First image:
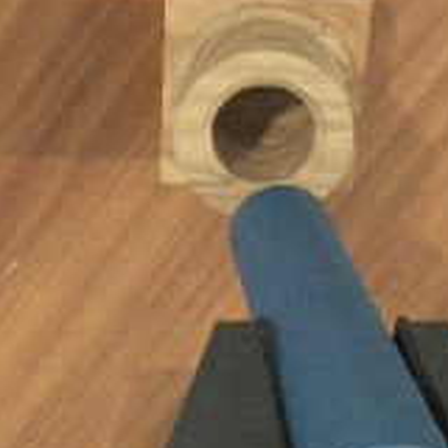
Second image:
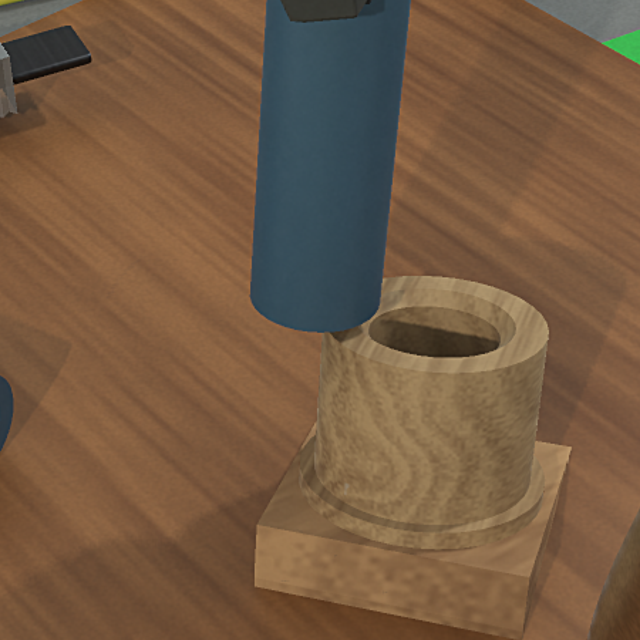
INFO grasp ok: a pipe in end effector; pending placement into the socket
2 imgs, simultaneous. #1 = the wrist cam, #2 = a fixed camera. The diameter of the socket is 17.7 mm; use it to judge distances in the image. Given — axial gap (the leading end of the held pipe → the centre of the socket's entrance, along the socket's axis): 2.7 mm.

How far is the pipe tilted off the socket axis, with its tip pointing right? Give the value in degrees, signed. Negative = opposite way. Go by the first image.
-7
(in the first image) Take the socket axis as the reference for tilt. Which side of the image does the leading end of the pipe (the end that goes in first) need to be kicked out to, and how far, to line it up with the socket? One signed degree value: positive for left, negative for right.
-7°
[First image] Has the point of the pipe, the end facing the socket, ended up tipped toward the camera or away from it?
Away from it
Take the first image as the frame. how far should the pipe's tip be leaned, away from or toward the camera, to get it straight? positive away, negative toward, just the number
-2°
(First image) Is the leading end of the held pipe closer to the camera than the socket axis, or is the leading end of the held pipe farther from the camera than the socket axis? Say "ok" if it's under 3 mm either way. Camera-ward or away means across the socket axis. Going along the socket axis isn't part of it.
farther
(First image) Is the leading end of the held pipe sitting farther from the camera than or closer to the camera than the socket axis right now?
farther
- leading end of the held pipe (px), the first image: (279, 232)
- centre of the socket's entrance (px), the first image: (263, 138)
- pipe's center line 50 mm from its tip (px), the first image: (332, 366)
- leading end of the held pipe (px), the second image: (314, 296)
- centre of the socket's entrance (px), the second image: (435, 322)
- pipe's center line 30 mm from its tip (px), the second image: (330, 93)
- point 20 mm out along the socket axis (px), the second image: (448, 182)
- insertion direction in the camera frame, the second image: [-0.01, 0.88, 0.47]
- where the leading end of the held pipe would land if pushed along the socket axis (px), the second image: (313, 315)
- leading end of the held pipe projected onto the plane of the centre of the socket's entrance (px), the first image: (279, 226)
